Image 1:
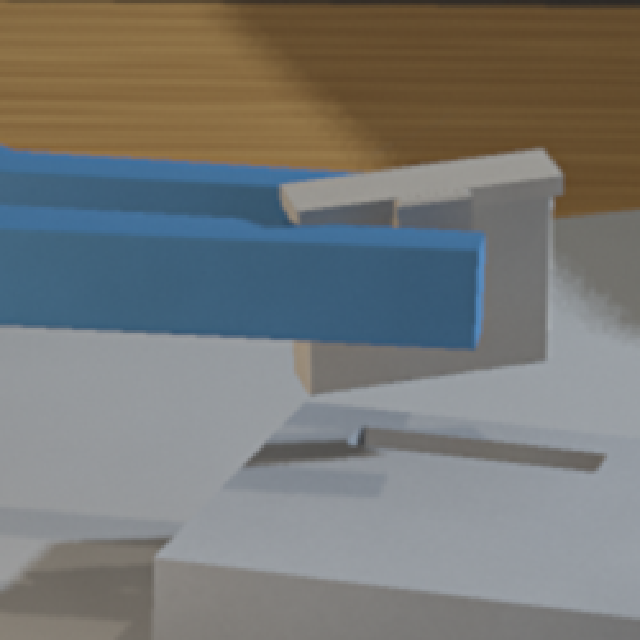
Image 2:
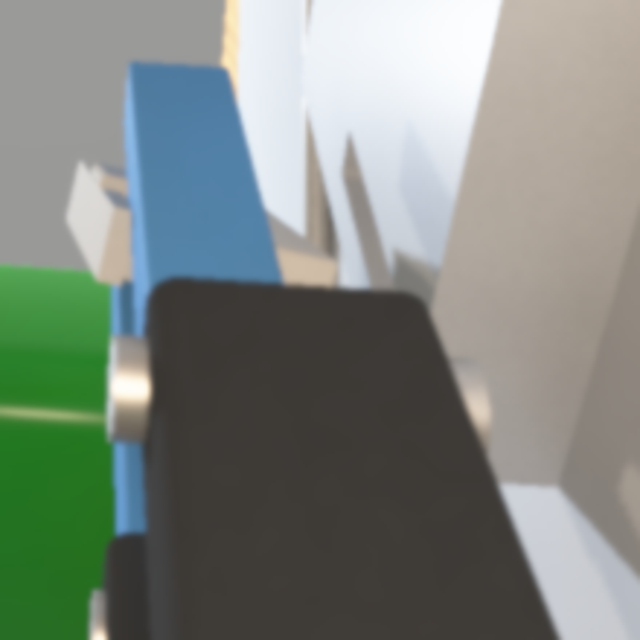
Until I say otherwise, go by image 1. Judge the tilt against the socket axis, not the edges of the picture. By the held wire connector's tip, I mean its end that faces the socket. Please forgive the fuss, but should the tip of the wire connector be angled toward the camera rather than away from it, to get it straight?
Yes
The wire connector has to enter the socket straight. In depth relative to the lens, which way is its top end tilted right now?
Toward the lens
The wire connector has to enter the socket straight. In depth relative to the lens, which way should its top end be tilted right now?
Away from the lens
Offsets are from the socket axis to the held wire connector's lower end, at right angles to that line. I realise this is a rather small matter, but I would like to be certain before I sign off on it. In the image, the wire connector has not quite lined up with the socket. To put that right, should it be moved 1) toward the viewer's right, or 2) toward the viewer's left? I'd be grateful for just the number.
1
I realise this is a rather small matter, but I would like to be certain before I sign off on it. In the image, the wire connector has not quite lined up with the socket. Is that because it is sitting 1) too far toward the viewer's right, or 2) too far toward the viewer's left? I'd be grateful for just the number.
2
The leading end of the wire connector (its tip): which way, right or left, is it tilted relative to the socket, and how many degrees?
Right, 2.1°
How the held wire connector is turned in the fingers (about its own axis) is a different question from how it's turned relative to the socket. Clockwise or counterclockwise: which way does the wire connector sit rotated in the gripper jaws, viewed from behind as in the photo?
Counterclockwise
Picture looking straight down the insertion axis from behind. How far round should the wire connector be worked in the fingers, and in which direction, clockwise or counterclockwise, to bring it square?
23.1° clockwise
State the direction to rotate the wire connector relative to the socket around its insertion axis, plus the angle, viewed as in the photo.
clockwise, 31.1°
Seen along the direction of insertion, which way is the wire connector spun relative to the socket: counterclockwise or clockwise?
It's spun counterclockwise.
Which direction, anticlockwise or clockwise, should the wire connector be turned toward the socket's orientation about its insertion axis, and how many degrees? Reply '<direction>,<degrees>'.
clockwise,31.1
